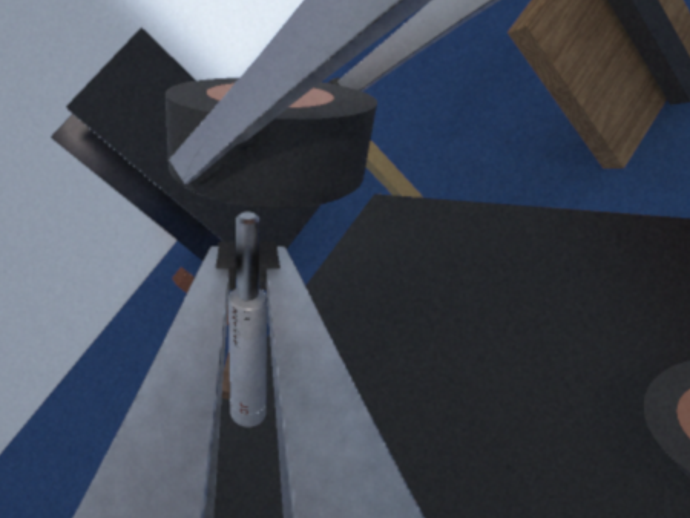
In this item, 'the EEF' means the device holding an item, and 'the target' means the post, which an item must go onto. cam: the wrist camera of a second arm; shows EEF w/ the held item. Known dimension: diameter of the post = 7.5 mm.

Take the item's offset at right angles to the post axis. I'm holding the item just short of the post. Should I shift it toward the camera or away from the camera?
I should shift it away from the camera.
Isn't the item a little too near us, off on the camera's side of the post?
Yes
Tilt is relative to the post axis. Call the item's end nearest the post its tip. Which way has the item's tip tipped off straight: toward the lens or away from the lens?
Away from the lens, by 2°.
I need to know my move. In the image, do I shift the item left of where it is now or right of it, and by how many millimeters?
Left of it, 5 mm
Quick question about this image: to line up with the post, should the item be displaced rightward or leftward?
It should be displaced leftward.
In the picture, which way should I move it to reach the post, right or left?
left
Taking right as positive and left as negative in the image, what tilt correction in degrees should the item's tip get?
3°
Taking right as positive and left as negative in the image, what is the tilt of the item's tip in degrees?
-3°
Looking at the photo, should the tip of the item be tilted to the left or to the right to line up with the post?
To the right.
